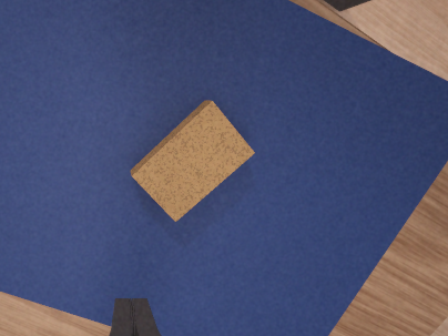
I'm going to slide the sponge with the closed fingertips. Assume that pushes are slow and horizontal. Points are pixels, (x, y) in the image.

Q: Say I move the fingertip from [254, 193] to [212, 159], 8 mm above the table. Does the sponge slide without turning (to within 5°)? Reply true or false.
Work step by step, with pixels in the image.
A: In the image, it goes mostly left.
The center of mass is at [190, 162].
The push's line passes above the center of mass.
Pushing left, above the center of mass, turns it counterclockwise.
Answer: false
